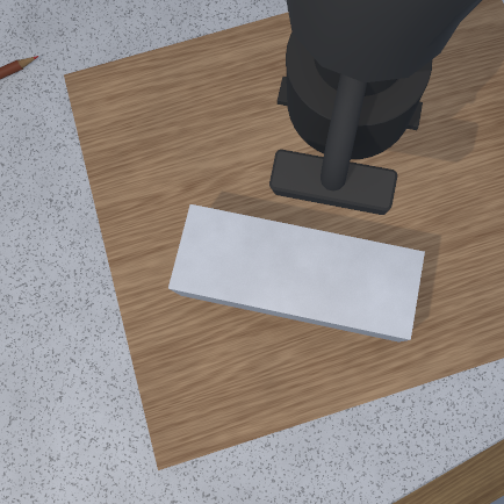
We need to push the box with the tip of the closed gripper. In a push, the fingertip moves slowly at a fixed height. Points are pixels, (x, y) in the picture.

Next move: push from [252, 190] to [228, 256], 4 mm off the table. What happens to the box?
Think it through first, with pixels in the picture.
In the picture, it goes mostly down.
The center of mass is at [297, 274].
The push's line passes left of the center of mass.
Pushing down, left of the center of mass, turns it counterclockwise.
Answer: It slides, and turns counterclockwise by about 15° (seen from above).
